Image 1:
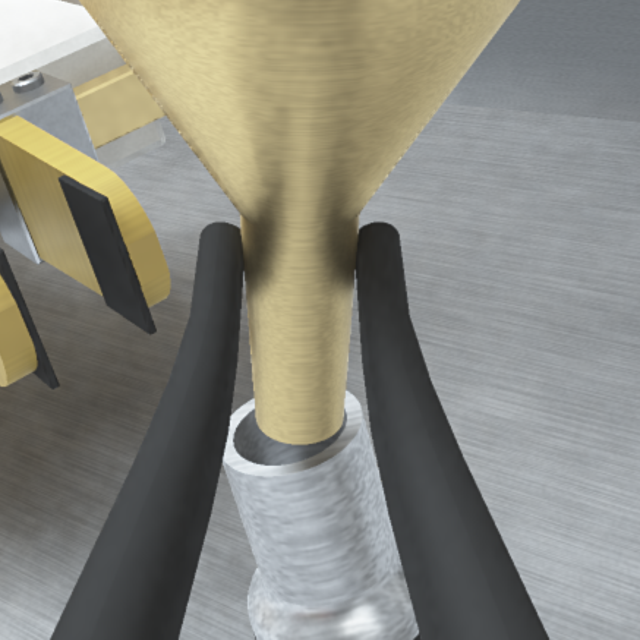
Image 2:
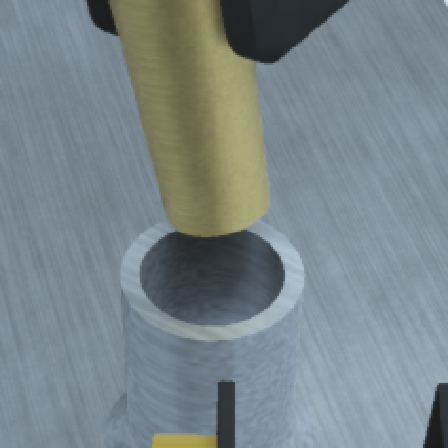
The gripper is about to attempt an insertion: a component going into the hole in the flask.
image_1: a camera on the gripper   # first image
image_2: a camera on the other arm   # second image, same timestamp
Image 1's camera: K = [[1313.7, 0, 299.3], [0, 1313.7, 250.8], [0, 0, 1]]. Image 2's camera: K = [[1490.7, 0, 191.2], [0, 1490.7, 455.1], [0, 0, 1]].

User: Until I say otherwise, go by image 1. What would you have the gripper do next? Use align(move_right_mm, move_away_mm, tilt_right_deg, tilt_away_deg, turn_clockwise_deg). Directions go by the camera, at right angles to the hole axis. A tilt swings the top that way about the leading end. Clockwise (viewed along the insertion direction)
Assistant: align(-1.6, 4.7, -13, 5, 0)
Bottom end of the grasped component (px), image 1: (299, 416)
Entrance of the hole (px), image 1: (289, 427)
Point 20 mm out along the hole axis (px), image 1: (249, 293)
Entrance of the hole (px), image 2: (212, 273)
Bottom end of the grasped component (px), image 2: (218, 207)
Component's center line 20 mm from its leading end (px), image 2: (184, 22)
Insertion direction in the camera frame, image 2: [0.00, 0.63, 0.78]
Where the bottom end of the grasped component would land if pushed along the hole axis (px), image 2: (217, 239)
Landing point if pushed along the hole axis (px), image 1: (308, 445)
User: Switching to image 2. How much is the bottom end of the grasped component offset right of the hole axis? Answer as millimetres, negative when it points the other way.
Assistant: 0.5
